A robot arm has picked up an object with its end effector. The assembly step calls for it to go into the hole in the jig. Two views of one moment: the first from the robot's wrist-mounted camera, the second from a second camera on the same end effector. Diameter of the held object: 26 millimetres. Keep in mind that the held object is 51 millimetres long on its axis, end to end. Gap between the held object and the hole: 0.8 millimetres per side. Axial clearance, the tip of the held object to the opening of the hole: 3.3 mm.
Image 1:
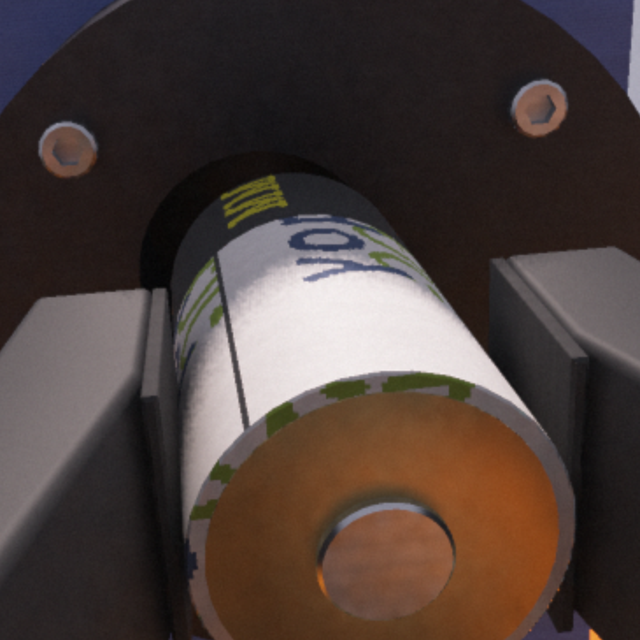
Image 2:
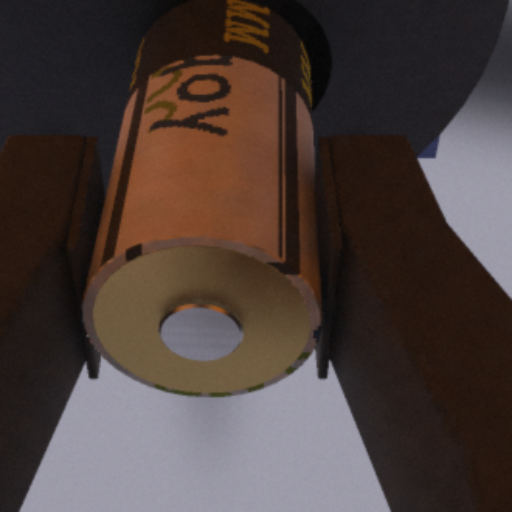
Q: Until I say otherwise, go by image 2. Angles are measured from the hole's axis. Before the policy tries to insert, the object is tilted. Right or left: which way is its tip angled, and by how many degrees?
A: Right, 2.3 degrees
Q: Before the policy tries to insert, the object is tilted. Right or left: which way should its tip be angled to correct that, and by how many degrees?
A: Left, 2.3 degrees
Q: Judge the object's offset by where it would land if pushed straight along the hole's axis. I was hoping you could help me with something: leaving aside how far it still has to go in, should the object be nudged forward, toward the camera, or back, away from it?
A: back
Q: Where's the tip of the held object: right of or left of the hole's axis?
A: left
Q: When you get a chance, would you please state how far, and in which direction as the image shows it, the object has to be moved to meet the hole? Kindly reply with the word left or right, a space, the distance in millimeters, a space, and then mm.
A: right 2.8 mm
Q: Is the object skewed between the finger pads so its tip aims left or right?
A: right
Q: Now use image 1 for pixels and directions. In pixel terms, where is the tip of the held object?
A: [288, 287]
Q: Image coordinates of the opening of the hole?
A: [260, 271]
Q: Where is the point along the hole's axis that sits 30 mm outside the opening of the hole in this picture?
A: [281, 389]
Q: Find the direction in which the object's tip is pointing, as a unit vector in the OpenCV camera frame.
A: [-0.08, -0.38, 0.92]
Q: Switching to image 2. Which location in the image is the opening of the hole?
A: [241, 69]
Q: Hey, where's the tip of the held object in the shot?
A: [222, 75]
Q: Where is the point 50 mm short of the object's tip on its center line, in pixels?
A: [201, 325]
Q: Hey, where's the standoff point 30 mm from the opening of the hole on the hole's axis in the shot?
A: [243, 194]
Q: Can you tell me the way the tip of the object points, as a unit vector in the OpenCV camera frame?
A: [0.04, -0.68, 0.73]
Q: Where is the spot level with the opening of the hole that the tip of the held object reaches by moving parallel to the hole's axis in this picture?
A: [223, 63]
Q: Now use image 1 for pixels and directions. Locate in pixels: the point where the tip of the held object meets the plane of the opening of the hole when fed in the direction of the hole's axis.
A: [285, 276]
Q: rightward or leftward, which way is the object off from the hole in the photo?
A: rightward
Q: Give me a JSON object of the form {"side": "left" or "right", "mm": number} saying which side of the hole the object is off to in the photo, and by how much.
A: {"side": "right", "mm": 2.7}
